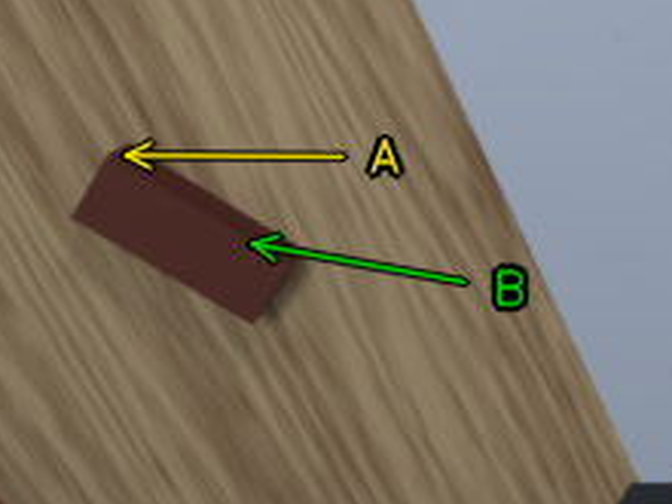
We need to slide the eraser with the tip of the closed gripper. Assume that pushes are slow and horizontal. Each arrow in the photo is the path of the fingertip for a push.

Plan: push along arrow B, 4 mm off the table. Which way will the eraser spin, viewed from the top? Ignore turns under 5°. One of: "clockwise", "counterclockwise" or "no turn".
no turn

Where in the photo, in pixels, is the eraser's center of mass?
(190, 234)

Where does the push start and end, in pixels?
From (465, 282) to (252, 244)
